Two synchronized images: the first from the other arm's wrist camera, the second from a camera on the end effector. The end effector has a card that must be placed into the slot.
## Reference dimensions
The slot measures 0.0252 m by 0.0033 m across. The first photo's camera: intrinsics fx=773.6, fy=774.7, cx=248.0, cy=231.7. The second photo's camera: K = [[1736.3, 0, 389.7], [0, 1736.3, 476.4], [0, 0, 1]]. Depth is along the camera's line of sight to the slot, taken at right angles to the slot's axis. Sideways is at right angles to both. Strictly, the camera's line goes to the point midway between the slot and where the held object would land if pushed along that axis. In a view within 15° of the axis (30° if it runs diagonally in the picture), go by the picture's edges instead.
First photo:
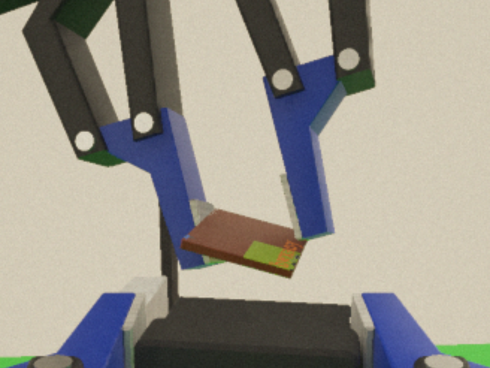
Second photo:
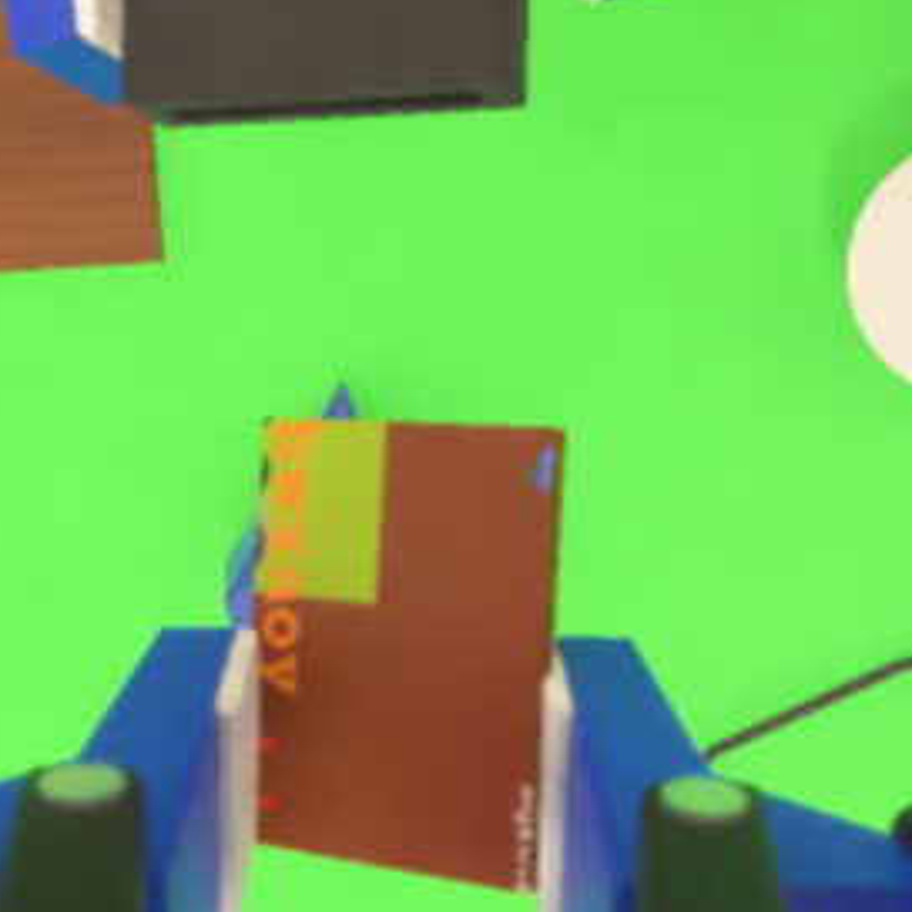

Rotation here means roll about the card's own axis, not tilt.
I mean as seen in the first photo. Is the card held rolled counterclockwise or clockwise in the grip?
Clockwise
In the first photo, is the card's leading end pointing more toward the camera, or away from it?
Toward
